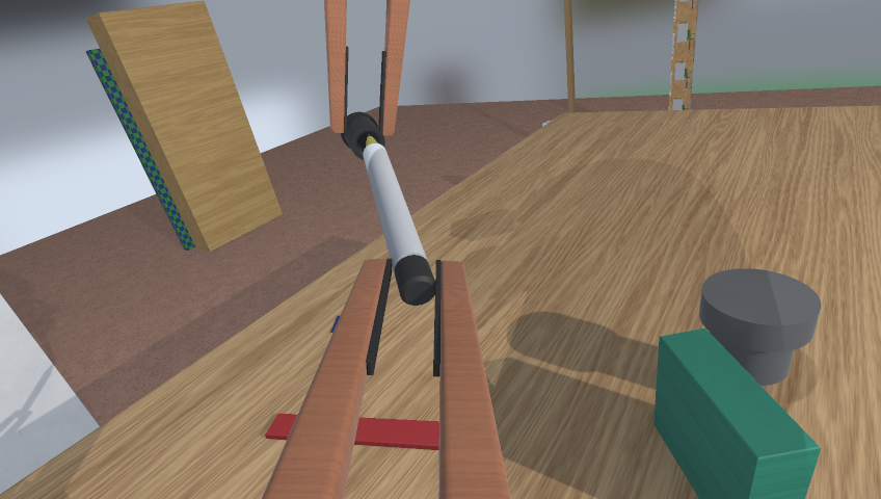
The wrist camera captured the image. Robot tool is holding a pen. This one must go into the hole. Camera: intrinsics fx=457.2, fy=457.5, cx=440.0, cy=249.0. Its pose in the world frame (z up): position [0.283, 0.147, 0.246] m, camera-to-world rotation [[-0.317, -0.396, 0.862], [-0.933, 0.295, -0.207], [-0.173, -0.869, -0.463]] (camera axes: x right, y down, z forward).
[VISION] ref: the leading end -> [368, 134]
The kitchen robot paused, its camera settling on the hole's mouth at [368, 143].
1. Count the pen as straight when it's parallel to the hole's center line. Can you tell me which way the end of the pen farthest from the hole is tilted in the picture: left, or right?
Left

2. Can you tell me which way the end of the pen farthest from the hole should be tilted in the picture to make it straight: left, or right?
Right

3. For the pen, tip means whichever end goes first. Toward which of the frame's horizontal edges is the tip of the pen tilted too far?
Toward the top edge

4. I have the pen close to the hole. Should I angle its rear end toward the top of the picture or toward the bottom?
Top

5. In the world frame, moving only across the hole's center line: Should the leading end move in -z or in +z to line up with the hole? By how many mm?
9 mm -z

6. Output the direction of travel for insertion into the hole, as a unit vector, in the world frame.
[1.00, 0.00, 0.09]

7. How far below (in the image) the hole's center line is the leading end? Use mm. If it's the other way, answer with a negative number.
-9

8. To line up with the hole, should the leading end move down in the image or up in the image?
Down

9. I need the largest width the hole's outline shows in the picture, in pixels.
21

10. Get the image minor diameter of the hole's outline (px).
21

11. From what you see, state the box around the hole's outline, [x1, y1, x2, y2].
[357, 132, 378, 153]

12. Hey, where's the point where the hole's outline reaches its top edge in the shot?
[367, 132]

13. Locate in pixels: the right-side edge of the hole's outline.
[378, 142]

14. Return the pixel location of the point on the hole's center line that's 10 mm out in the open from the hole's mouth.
[372, 149]

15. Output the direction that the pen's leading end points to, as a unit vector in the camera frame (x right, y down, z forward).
[-0.24, -0.56, 0.79]

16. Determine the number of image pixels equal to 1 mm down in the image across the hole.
2.0

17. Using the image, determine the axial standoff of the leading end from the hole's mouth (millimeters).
15

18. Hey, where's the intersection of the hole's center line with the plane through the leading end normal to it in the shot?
[374, 152]

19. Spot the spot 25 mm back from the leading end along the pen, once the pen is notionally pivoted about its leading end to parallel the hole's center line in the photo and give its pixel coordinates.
[380, 150]

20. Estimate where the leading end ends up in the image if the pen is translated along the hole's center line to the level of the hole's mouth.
[362, 126]
